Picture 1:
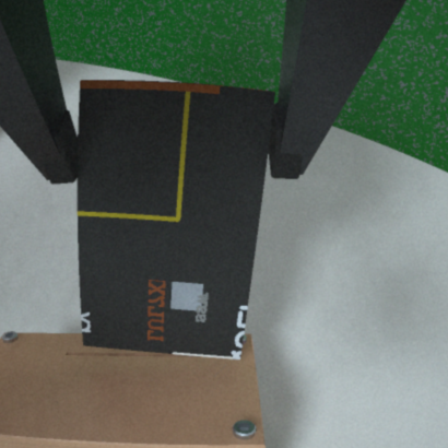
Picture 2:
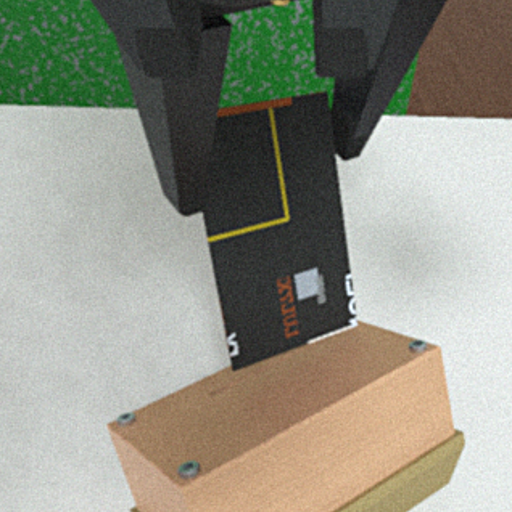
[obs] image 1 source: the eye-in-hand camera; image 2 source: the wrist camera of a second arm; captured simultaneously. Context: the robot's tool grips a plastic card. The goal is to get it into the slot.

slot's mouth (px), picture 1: (140, 354)
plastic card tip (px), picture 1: (160, 352)
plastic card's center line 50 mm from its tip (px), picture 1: (167, 206)
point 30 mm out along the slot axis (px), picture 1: (132, 276)
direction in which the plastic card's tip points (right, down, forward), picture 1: [-0.09, 0.88, 0.47]
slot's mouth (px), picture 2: (276, 362)
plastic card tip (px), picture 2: (298, 347)
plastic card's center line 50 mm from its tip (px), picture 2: (276, 211)
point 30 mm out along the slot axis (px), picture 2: (256, 285)
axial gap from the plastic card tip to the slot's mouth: 4 mm
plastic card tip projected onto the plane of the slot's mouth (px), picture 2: (300, 355)
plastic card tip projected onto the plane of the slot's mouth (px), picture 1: (161, 361)
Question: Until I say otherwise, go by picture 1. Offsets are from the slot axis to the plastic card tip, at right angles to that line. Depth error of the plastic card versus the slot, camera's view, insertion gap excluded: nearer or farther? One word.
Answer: nearer
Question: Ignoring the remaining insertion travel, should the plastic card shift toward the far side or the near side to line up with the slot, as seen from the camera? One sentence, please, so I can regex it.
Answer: It should shift toward the far side.
